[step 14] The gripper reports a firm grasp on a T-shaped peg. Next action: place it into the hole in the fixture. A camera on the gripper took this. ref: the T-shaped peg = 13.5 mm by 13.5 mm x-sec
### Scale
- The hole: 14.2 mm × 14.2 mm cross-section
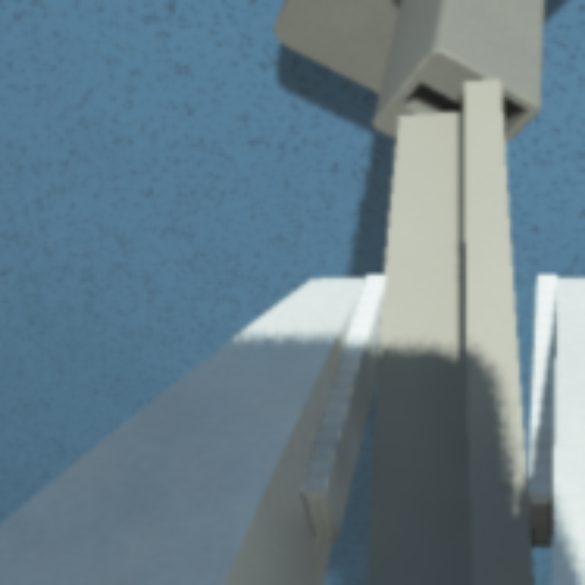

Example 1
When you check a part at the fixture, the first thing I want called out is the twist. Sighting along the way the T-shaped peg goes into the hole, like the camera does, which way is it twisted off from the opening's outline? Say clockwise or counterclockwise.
counterclockwise
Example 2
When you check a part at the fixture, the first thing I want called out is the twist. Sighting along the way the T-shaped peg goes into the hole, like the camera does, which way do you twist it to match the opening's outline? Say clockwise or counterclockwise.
clockwise
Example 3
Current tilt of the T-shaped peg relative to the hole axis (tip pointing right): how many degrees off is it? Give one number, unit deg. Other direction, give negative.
-4
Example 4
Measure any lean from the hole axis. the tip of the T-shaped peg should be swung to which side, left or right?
right
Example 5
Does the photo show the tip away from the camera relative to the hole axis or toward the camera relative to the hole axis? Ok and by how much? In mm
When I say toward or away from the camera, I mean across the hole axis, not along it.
toward, 1.0 mm
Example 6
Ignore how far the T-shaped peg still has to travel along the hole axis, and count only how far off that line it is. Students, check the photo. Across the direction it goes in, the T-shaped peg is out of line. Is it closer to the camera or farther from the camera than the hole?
Closer
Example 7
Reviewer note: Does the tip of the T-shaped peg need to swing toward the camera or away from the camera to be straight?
The tip needs to swing 8° toward the camera.
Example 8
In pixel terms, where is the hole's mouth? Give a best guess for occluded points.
[454, 117]
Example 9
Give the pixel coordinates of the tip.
[452, 124]
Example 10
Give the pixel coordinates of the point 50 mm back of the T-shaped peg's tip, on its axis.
[449, 429]
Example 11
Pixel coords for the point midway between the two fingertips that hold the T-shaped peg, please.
[462, 297]
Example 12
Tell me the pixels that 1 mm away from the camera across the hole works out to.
5.5
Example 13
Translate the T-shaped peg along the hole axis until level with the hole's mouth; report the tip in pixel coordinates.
[453, 111]
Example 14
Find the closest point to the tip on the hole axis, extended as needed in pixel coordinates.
[453, 130]
